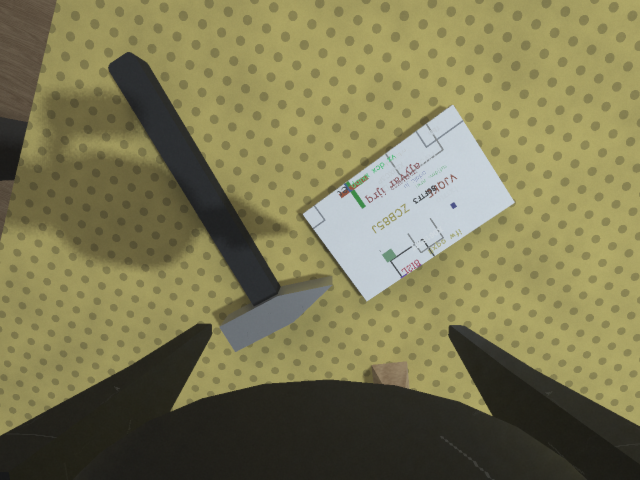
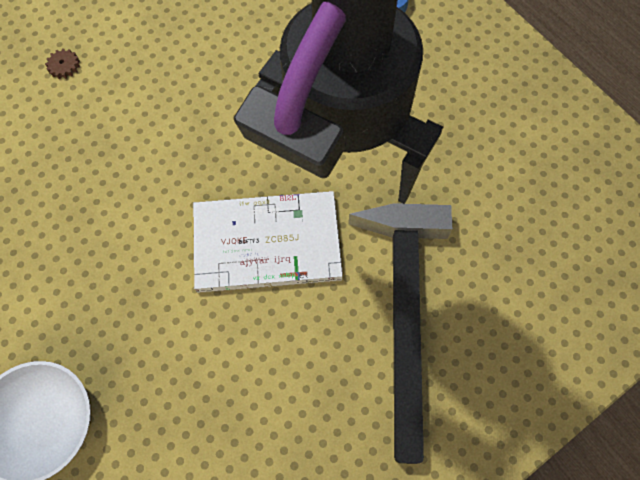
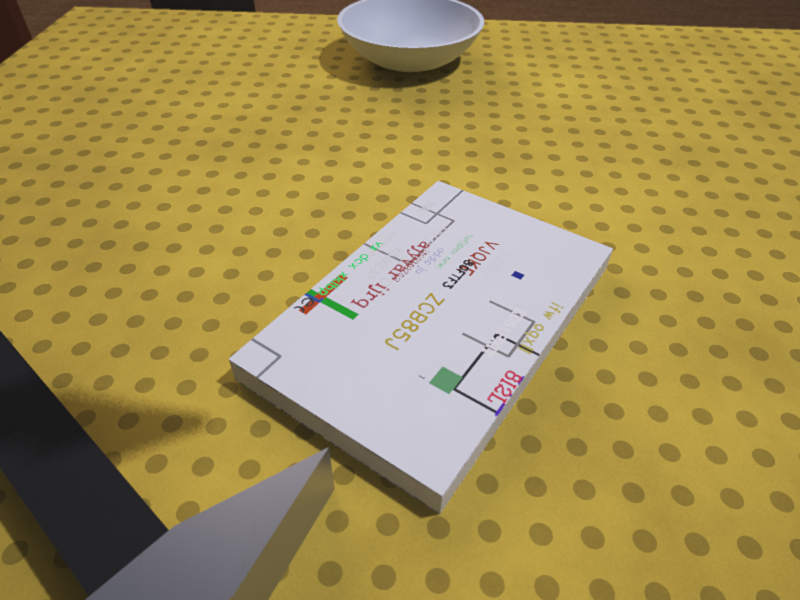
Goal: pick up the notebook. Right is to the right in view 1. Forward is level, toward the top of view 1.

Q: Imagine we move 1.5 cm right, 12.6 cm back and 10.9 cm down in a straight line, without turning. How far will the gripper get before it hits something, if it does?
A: All the way
